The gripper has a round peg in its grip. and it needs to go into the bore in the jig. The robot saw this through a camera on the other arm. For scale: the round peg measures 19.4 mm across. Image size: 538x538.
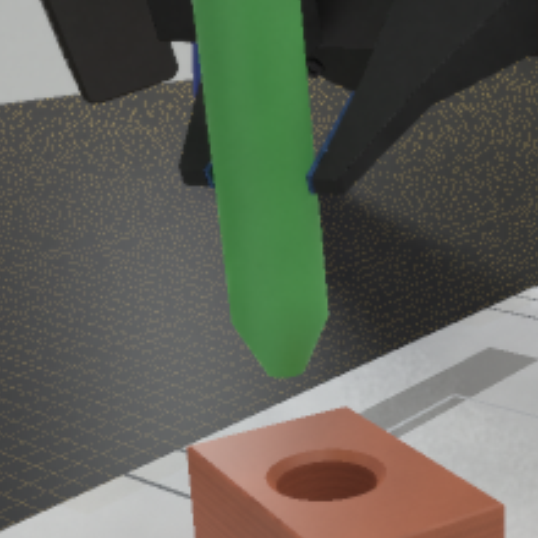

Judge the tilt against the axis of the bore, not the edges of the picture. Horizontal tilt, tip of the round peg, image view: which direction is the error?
Right
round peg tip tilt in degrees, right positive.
3
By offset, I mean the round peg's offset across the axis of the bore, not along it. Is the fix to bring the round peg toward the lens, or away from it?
Toward the lens, 3 mm.
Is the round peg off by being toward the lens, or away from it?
Away from the lens, 3 mm.
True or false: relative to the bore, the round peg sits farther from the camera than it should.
True
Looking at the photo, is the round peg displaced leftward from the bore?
Yes
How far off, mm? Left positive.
7 mm
